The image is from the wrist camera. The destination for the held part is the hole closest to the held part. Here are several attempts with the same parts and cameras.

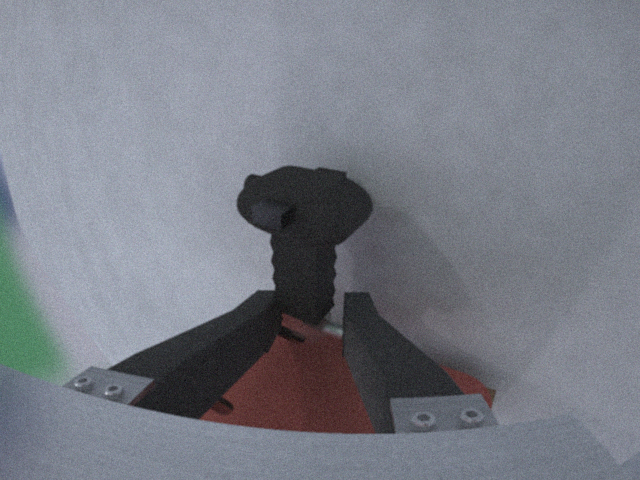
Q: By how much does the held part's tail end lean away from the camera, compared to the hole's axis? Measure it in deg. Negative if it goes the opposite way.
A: -2

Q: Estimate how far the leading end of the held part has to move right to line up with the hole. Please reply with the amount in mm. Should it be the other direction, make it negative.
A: -7.5

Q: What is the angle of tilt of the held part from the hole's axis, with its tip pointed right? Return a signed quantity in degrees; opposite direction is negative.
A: -2

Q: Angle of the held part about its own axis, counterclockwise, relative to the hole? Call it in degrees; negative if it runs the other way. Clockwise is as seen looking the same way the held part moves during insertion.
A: 3

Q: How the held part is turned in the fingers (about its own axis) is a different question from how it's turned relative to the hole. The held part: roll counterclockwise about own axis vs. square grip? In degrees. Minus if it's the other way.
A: -26

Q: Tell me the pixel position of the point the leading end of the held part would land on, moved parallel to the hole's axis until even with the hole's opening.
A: (305, 342)

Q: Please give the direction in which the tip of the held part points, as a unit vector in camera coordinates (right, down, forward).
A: [-0.02, 0.88, 0.48]

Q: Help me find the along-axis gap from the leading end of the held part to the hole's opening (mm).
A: 3.3 mm

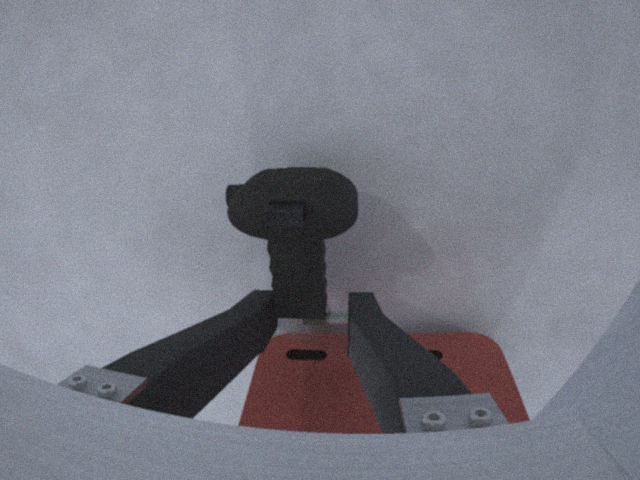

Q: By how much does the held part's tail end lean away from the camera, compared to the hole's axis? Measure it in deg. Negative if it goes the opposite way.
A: 0

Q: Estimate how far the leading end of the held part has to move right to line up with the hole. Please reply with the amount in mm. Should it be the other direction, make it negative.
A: 0.0

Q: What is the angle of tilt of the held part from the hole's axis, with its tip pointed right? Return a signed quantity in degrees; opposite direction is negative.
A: 0

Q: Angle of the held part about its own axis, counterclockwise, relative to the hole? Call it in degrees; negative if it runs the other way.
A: 0

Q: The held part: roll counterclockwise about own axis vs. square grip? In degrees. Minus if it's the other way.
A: 0

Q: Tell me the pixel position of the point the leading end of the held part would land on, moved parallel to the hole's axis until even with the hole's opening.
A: (306, 354)

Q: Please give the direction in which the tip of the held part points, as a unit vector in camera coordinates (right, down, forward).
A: [0.03, 0.89, 0.46]

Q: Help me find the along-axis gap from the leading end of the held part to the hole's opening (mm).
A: 11.0 mm

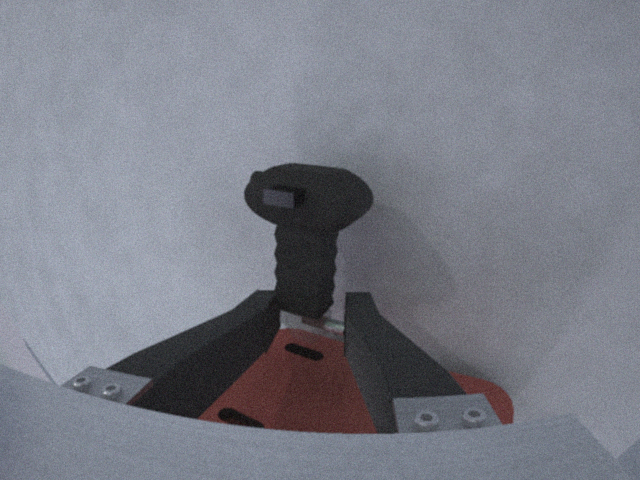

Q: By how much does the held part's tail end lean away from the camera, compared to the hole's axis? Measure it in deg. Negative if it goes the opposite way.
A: 0

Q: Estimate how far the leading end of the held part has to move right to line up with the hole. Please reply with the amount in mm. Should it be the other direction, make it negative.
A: 0.2

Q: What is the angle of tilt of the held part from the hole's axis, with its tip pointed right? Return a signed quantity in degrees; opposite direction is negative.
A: 0

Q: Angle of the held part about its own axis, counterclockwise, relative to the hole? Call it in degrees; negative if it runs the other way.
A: 0

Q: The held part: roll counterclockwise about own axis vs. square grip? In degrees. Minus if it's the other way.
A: -21

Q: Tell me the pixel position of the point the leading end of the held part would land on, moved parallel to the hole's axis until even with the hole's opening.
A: (303, 352)

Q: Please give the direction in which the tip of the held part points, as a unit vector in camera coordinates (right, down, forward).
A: [-0.05, 0.94, 0.34]

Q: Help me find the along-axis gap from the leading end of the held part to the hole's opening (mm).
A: 7.6 mm

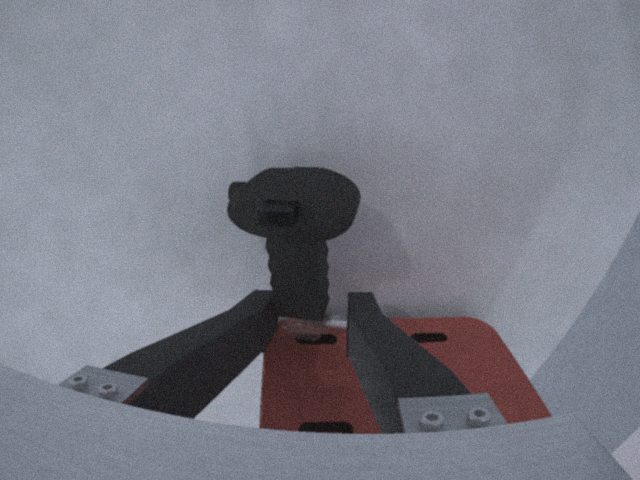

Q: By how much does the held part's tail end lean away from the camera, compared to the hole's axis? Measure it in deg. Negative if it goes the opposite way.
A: -2

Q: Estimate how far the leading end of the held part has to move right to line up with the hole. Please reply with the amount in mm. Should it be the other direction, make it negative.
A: 4.9

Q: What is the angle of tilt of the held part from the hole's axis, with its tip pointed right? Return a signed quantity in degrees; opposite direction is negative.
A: 7

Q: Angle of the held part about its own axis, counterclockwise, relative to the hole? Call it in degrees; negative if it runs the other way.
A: -17

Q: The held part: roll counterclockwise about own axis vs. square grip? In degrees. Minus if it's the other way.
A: -8

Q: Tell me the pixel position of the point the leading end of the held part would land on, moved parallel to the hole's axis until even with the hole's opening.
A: (304, 338)

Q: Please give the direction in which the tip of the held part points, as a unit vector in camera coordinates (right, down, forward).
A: [0.03, 0.89, 0.46]

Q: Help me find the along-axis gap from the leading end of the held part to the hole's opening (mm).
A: 0.8 mm
